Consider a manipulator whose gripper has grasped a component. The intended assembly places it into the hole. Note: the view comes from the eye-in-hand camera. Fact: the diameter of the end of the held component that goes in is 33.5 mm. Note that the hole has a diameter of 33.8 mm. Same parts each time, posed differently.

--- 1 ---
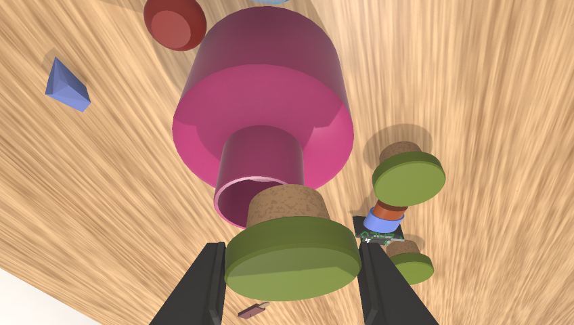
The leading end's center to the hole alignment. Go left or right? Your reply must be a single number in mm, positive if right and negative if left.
-10.8
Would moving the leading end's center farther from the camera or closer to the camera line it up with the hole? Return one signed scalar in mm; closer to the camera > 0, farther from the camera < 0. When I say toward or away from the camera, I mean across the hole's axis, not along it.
-3.3
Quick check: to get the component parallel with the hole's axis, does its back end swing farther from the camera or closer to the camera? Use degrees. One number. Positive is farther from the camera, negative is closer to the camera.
-4
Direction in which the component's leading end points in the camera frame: [-0.09, -0.76, 0.65]

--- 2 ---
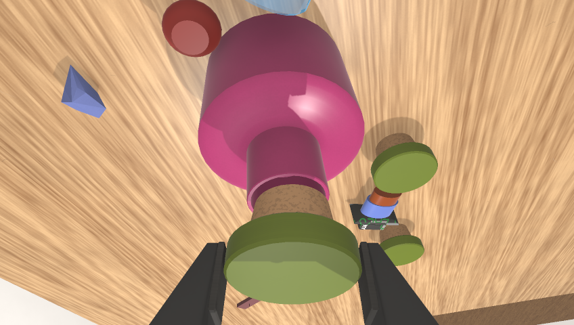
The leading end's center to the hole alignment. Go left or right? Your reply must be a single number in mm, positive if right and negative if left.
-1.1
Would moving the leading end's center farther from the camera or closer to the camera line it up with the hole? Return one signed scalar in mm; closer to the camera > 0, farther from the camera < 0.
-11.5
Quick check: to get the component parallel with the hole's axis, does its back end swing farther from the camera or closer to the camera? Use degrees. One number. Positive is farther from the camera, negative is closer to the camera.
+2
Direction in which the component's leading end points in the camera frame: [0.00, -0.71, 0.70]

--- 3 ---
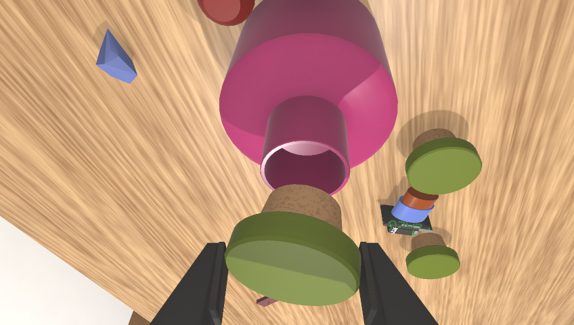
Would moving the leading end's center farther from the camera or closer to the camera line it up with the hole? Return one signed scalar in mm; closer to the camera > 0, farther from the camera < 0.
+5.6
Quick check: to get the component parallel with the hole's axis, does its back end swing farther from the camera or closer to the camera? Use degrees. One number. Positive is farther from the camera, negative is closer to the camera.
0
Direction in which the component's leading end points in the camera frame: [0.20, -0.71, 0.68]

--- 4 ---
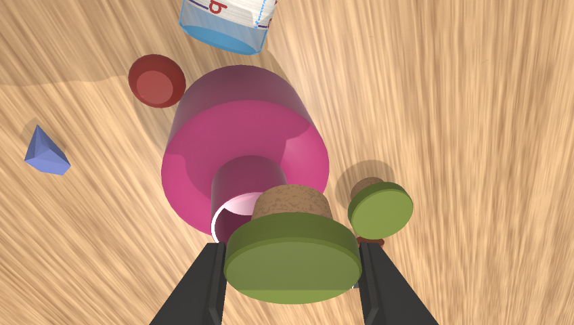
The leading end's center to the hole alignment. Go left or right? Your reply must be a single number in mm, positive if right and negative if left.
-16.4
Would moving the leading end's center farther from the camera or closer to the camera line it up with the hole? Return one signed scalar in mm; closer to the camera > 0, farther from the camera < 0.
-10.7
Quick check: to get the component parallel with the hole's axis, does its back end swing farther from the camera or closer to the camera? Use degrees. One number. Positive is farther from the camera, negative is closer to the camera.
-13
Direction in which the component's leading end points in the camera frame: [0.00, -0.71, 0.70]

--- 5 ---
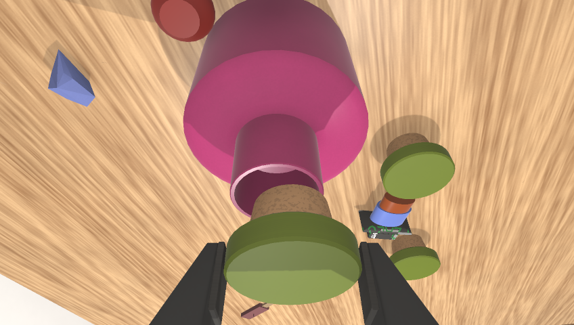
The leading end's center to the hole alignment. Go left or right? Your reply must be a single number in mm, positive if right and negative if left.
-5.4
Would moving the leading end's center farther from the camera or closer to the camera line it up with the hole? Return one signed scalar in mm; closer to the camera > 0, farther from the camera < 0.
+4.5
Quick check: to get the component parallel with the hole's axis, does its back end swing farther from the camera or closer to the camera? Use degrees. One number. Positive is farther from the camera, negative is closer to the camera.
+1
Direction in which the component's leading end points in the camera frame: [-0.02, -0.70, 0.71]
